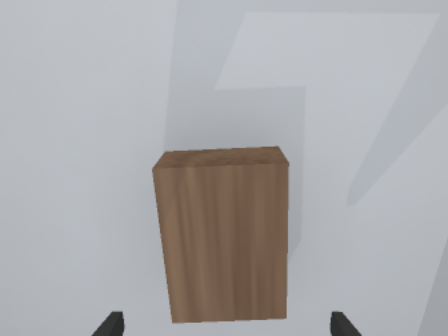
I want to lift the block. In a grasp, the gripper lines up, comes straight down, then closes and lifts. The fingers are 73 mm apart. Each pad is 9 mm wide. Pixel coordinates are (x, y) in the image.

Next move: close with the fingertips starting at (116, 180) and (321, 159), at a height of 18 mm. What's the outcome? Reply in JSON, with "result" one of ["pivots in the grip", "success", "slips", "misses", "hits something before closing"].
{"result": "success"}
